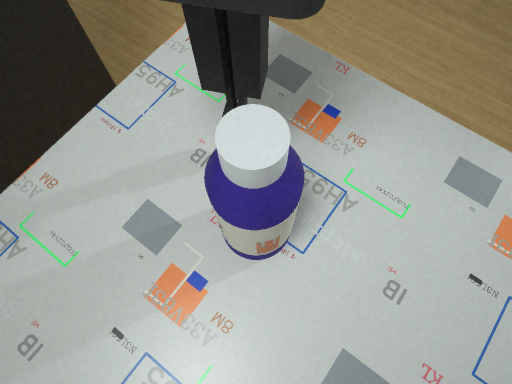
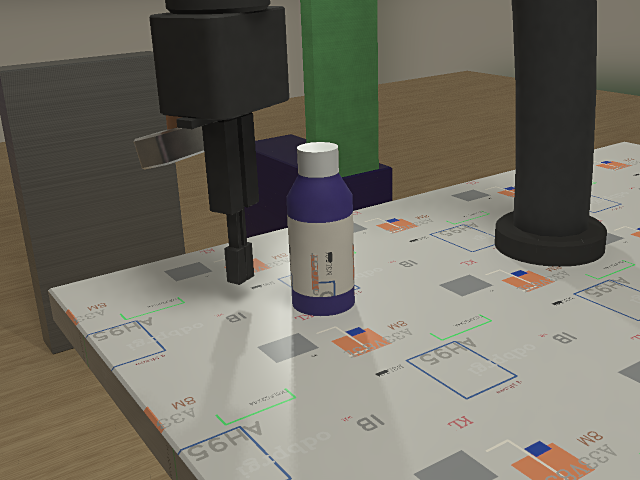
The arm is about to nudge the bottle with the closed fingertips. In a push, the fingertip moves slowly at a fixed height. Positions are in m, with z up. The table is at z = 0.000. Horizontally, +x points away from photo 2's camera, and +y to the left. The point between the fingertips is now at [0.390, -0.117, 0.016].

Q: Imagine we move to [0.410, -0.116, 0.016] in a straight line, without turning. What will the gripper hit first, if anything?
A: Nothing
